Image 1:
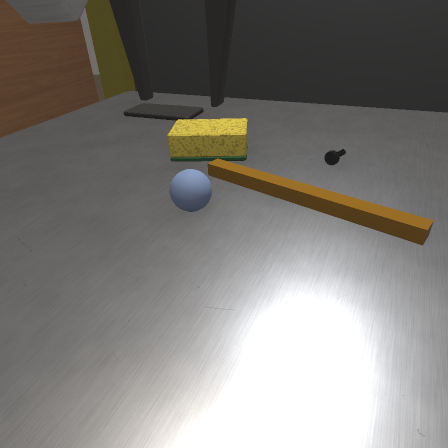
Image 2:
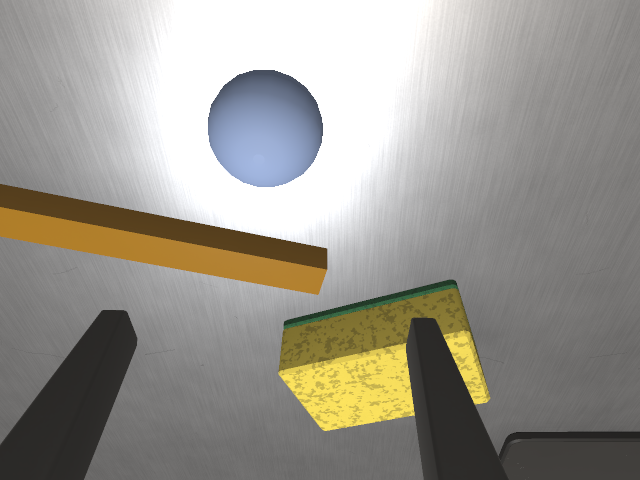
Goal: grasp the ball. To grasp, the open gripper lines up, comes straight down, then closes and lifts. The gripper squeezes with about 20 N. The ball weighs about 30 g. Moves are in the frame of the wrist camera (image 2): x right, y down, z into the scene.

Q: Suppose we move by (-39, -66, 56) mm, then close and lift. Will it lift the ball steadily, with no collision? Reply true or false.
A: false

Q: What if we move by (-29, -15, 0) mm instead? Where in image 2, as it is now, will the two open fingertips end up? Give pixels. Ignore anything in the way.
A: (27, 271) and (302, 278)

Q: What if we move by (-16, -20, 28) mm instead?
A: (116, 249) and (344, 255)

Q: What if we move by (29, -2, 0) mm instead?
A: (236, 319) and (513, 325)

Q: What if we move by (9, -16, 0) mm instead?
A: (165, 268) and (442, 274)

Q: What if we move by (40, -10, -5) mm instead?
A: (276, 289) and (564, 296)

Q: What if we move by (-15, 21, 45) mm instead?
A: (141, 358) and (345, 364)
